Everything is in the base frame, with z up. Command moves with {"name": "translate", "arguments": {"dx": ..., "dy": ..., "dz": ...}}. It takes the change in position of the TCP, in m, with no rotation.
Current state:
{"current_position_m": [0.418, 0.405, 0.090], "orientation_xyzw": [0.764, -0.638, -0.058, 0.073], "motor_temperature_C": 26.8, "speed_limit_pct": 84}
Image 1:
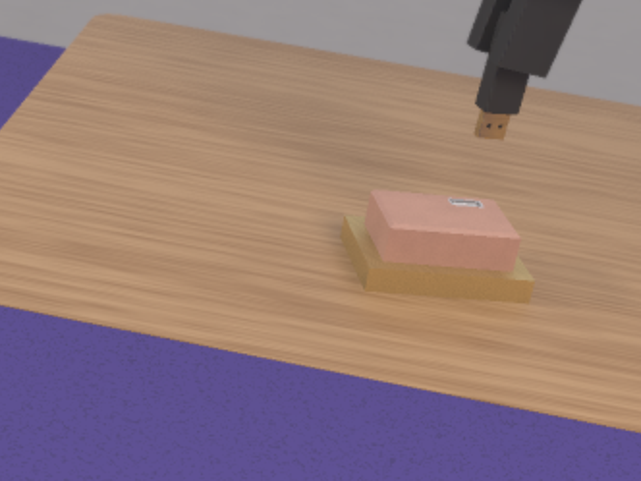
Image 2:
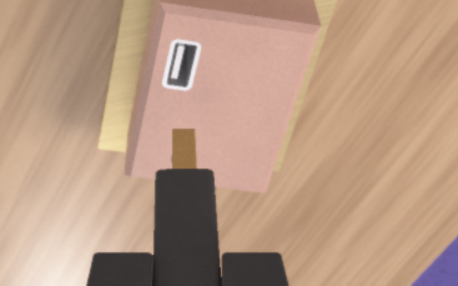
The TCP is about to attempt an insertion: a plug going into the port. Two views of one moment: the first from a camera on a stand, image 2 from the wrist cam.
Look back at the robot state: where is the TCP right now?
[0.418, 0.405, 0.090]
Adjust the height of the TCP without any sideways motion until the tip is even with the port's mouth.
{"name": "translate", "arguments": {"dx": 0.000, "dy": 0.000, "dz": -0.030}}
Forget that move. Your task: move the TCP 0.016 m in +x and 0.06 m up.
{"name": "translate", "arguments": {"dx": 0.016, "dy": 0.000, "dz": 0.060}}
